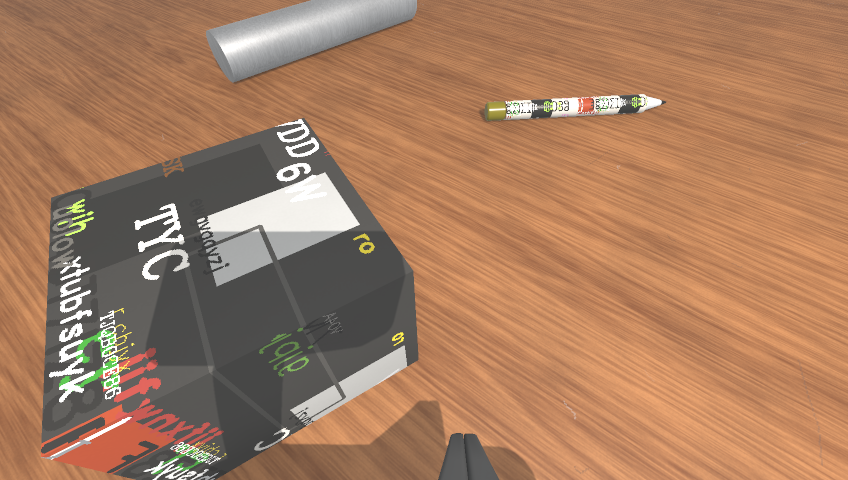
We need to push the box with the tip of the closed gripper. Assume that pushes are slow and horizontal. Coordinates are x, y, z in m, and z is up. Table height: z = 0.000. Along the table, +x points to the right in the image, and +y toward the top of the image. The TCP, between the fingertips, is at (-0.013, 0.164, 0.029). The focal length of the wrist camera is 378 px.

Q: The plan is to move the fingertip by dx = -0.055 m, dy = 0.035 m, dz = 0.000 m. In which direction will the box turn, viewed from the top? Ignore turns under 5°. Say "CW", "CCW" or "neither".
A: neither

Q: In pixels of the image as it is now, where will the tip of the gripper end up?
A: (305, 332)
